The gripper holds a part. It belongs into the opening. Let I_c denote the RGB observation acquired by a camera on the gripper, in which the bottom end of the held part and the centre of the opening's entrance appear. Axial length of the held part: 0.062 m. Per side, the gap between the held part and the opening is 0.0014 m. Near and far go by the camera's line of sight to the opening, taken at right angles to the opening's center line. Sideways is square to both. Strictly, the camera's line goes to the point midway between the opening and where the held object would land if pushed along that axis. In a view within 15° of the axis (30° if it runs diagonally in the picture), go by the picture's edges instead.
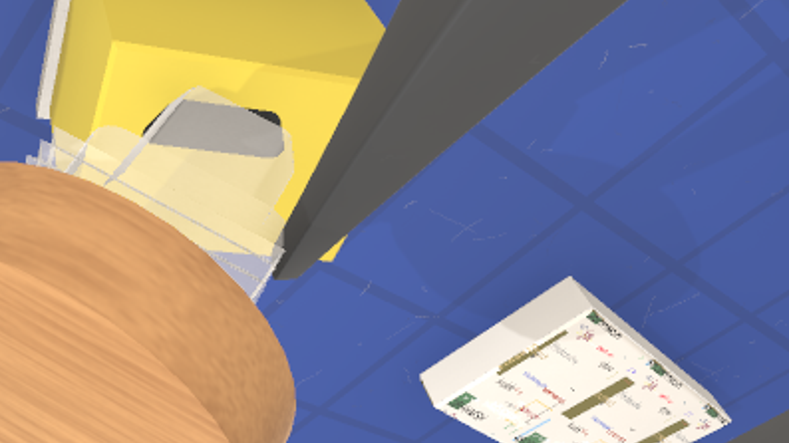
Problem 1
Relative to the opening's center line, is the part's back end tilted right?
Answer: No
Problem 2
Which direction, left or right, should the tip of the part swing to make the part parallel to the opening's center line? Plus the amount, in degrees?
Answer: Left, 32°
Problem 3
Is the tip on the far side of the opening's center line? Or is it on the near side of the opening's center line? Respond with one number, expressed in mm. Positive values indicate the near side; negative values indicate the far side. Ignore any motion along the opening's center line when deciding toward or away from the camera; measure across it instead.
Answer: 4
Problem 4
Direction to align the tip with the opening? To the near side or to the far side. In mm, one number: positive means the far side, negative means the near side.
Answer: 4
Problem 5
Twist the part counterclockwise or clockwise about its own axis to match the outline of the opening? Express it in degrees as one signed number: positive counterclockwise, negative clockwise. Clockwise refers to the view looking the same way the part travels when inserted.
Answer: 0
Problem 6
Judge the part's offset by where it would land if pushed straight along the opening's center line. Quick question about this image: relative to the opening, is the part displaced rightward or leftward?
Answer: It's displaced rightward.
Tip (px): (238, 122)
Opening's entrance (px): (219, 128)
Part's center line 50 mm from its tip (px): (83, 343)
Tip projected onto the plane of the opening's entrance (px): (229, 100)
